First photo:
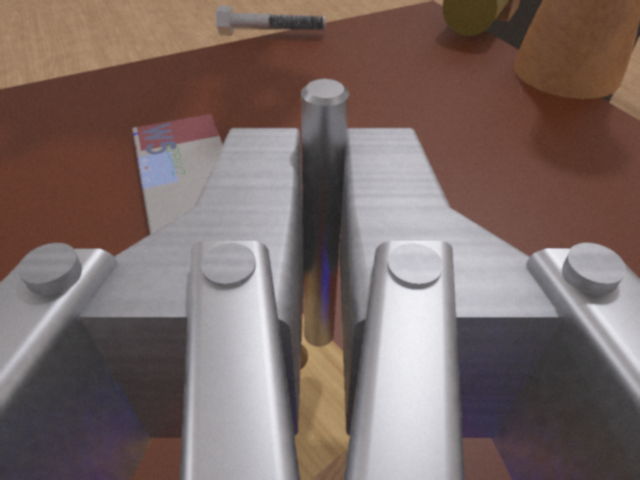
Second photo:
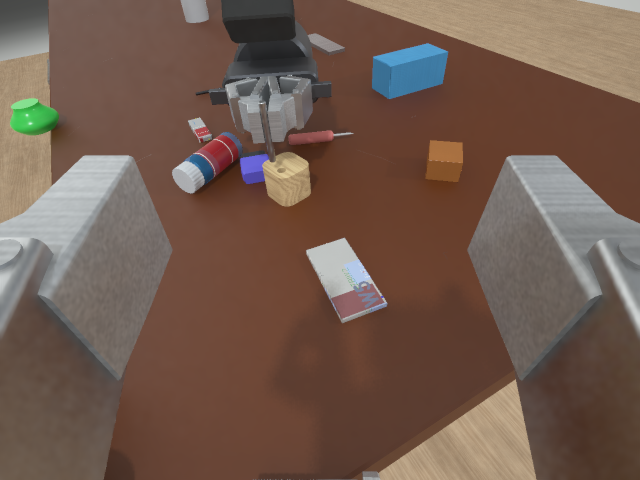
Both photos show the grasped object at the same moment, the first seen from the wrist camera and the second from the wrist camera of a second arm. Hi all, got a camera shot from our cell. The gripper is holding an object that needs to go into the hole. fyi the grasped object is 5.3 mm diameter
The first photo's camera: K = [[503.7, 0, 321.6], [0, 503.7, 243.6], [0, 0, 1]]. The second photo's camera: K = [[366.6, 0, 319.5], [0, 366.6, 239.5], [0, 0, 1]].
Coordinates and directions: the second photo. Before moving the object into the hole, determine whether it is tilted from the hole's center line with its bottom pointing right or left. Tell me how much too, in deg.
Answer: Right, 1°
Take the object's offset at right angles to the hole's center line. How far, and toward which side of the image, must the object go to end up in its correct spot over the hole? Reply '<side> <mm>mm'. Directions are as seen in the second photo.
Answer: right 5.5mm
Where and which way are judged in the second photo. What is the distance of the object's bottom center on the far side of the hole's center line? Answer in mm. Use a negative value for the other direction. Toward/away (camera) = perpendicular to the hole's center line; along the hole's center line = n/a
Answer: +1.7
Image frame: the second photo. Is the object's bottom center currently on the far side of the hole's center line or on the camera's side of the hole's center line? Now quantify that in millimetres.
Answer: Far side, 1.7 mm
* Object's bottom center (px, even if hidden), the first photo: (318,335)
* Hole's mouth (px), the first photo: (289,356)
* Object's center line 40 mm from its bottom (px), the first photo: (323,150)
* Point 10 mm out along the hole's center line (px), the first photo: (286,326)
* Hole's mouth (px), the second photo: (281,170)
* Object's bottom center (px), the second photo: (272,161)
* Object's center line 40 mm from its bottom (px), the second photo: (263,112)
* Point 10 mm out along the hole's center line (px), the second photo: (279,159)
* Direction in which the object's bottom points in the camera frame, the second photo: [0.07, 0.71, 0.70]
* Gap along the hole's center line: 8.4 mm
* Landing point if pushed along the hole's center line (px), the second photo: (274,170)
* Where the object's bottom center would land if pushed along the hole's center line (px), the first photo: (319,360)
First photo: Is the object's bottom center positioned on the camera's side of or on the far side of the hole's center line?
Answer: Camera's side
